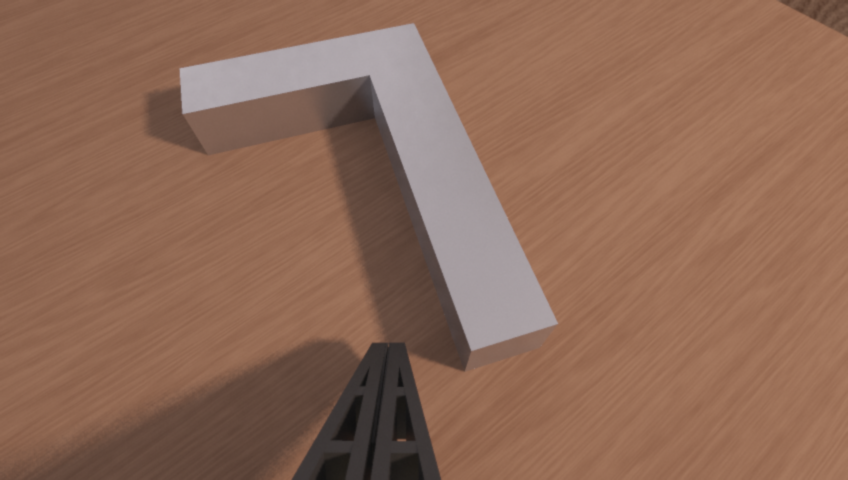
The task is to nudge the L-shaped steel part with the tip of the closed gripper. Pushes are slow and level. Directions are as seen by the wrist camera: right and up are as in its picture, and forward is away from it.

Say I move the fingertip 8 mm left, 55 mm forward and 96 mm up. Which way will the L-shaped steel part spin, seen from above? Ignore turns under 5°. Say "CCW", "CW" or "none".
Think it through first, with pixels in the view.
The push goes from (388, 356) to (379, 87).
In the view, it goes mostly up.
The center of mass is at (380, 143). Projected to the push's height, it's at (379, 138).
The push's line passes through the center of mass.
Pushing up, through the center of mass, slides it with almost no turn.
Answer: none
